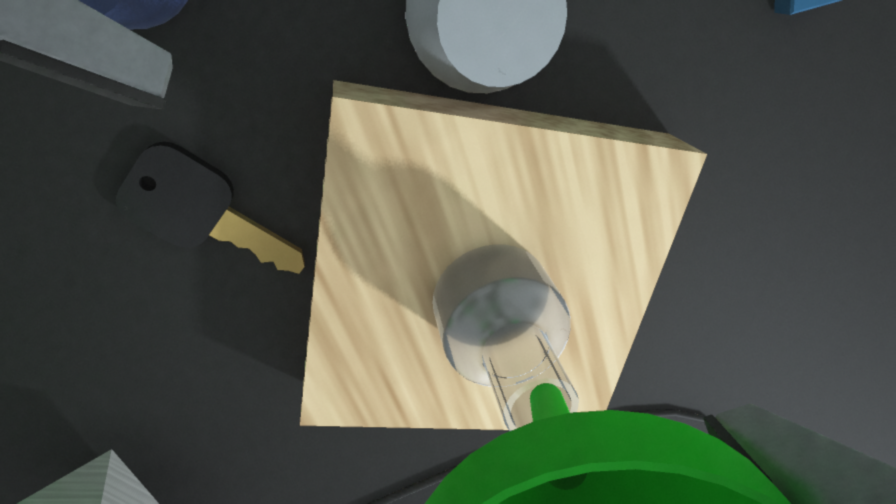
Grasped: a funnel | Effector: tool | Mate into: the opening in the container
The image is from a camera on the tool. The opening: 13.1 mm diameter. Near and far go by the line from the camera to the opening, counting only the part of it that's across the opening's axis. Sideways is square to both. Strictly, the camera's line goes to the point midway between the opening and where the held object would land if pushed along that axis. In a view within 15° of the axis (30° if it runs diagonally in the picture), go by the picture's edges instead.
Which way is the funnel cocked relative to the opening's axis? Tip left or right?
Right
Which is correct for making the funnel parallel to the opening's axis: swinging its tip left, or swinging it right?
Left
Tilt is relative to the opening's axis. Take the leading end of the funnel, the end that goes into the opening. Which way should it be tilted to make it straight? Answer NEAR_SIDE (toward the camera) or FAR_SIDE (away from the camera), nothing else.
NEAR_SIDE
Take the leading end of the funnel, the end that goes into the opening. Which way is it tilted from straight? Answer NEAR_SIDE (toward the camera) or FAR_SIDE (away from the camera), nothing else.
FAR_SIDE
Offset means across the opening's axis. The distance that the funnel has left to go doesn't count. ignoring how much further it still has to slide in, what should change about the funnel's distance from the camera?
make it farther
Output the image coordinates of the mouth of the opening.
[541, 409]
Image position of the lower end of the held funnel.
[546, 398]
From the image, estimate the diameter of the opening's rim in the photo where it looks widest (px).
63
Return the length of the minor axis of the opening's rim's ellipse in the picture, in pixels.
45
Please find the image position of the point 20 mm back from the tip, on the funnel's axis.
[559, 448]
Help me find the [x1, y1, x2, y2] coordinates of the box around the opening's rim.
[510, 384, 571, 433]
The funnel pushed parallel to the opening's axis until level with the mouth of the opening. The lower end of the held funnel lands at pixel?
[544, 394]
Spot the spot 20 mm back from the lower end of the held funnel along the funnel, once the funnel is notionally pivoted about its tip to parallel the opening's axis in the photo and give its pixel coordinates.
[583, 477]
